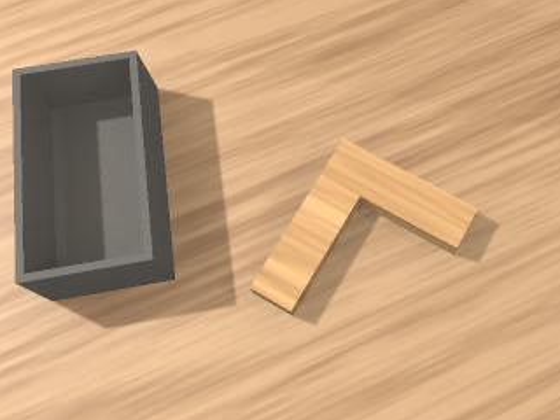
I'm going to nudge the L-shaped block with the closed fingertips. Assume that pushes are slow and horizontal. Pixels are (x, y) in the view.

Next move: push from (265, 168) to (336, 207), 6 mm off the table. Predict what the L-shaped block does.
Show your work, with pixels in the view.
In the view, it goes mostly right.
The center of mass is at (356, 218).
The push's line passes through the center of mass.
Pushing right, through the center of mass, slides it with almost no turn.
Answer: It slides along with almost no turn.
